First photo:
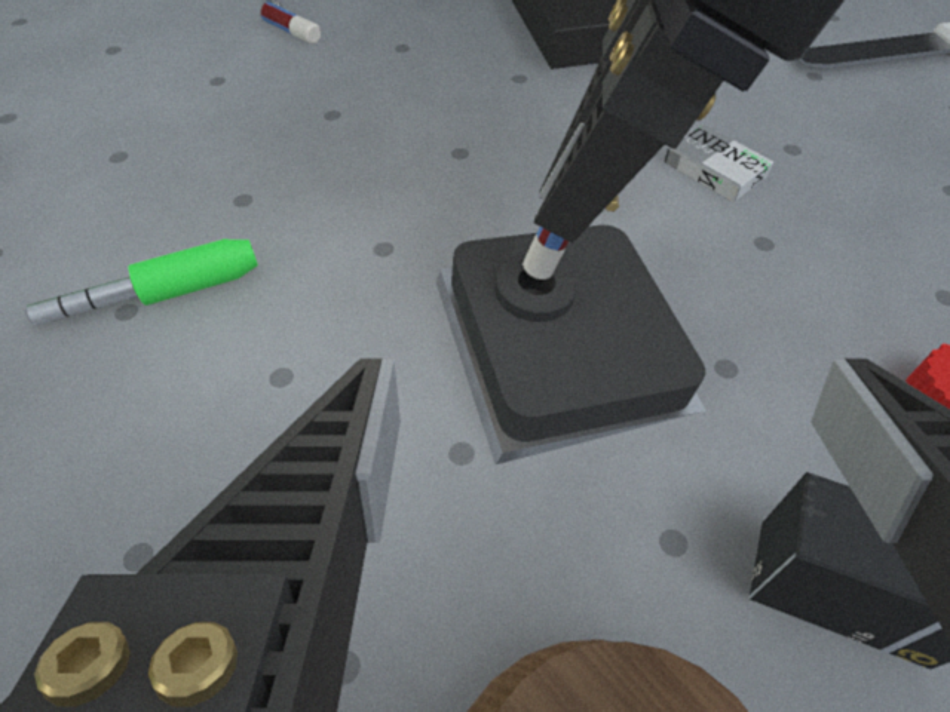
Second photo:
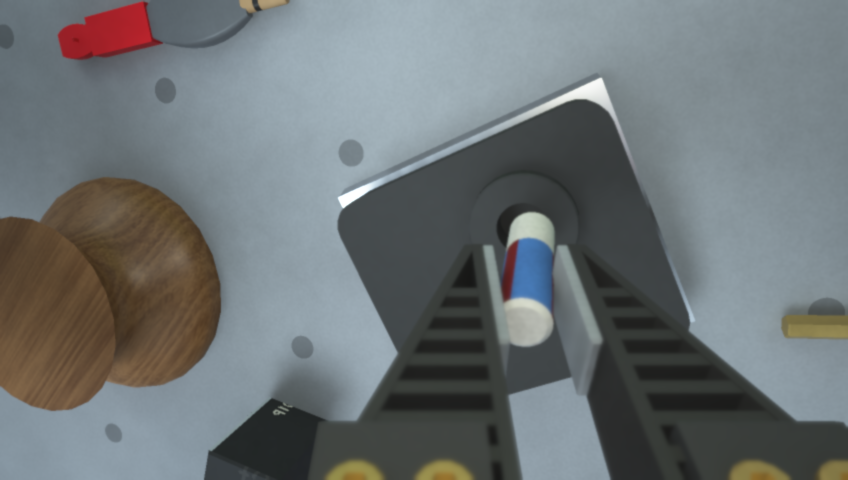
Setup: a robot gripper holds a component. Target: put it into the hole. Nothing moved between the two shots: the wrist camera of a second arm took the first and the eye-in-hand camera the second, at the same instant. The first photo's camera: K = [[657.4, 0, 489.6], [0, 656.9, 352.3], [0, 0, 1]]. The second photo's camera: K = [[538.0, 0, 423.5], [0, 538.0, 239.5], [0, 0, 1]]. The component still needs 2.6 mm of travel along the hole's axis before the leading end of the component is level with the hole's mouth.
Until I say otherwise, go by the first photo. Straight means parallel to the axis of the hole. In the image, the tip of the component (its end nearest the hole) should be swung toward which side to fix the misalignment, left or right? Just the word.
right
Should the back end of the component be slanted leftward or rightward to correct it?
It should be slanted leftward.
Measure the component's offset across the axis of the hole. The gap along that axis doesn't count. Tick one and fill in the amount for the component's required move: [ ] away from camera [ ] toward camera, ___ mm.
Toward camera, 1.9 mm
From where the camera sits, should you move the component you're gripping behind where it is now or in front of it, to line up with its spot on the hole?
In front
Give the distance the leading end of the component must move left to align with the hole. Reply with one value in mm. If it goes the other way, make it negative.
-0.6
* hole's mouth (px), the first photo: (536, 281)
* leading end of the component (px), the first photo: (537, 269)
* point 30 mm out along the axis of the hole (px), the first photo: (556, 193)
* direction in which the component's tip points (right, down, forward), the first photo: [-0.27, 0.58, 0.77]
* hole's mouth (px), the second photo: (522, 228)
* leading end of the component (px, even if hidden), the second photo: (532, 230)
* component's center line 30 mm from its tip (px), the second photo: (523, 316)
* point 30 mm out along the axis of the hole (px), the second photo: (512, 280)
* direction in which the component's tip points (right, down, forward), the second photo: [0.22, -0.44, 0.87]
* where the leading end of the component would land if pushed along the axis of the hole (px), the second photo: (532, 227)
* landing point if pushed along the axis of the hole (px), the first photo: (535, 276)
